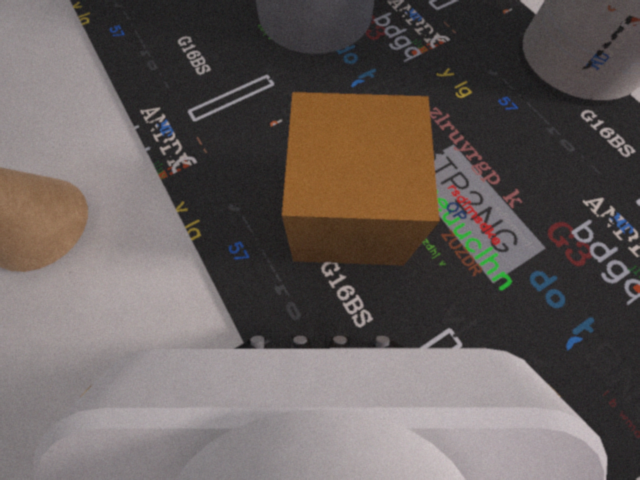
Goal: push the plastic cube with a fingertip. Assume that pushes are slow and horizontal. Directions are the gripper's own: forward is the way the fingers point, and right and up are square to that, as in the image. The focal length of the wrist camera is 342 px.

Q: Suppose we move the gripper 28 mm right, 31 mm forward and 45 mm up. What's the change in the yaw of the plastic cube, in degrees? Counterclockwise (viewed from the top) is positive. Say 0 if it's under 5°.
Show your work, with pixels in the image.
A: The push goes from [320, 336] to [378, 216].
In the image, it goes mostly up.
The center of mass is at [353, 187]. Projected to the push's height, it's at [351, 200].
The push's line passes right of the center of mass.
Pushing up, right of the center of mass, turns it counterclockwise.
Answer: 16

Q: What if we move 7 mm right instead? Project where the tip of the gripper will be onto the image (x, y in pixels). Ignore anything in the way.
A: [336, 336]
